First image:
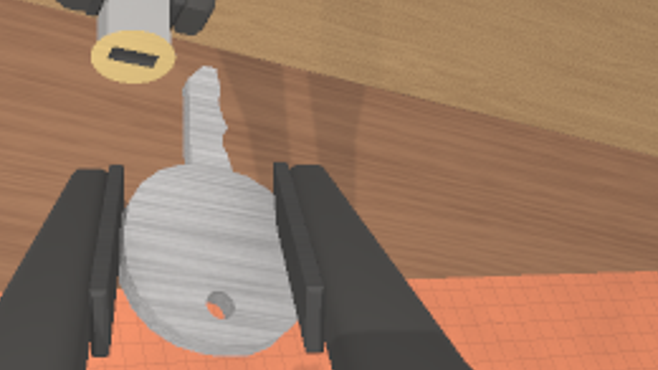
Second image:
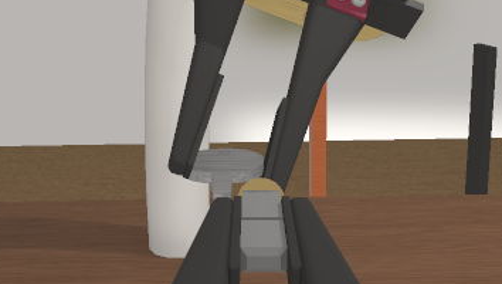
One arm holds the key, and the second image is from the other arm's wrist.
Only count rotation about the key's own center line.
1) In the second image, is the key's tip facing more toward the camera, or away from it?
toward

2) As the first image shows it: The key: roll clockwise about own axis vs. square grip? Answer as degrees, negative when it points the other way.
20

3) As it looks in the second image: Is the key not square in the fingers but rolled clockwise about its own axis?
no

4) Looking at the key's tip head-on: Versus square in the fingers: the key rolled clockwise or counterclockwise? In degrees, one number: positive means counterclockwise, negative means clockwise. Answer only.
20
